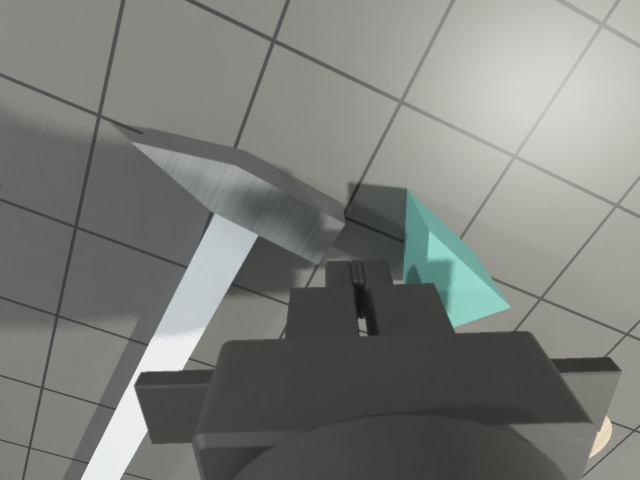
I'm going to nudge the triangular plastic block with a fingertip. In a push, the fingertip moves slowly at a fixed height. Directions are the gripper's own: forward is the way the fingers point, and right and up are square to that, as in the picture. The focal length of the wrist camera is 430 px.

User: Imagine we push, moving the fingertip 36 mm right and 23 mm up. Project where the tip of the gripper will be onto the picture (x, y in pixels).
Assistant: (454, 219)

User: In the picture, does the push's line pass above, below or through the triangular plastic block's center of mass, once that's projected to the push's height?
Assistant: Above it

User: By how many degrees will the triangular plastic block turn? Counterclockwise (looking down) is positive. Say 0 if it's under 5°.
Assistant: -47

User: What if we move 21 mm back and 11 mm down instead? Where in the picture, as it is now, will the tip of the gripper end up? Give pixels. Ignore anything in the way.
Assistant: (360, 334)

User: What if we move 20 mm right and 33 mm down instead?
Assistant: (402, 342)

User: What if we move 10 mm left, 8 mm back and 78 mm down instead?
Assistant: (336, 434)
